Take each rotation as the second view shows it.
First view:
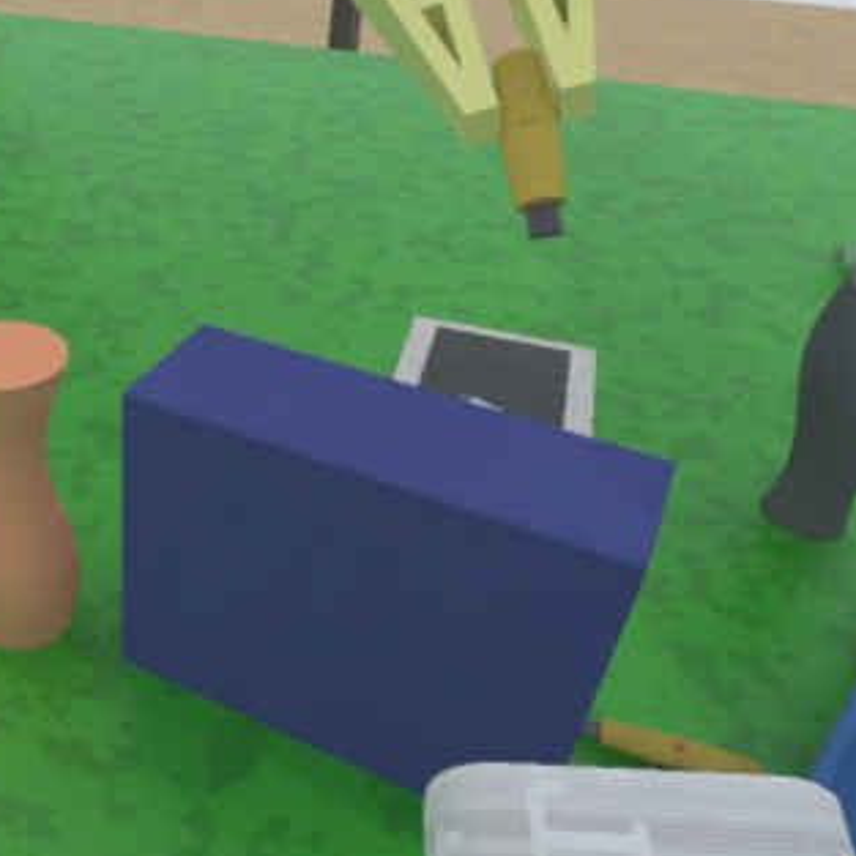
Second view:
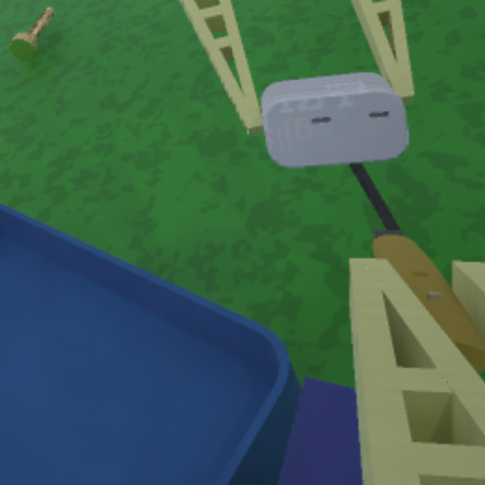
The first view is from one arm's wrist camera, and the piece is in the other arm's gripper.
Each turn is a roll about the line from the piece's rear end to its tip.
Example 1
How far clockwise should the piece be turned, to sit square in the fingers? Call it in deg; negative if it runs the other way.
0
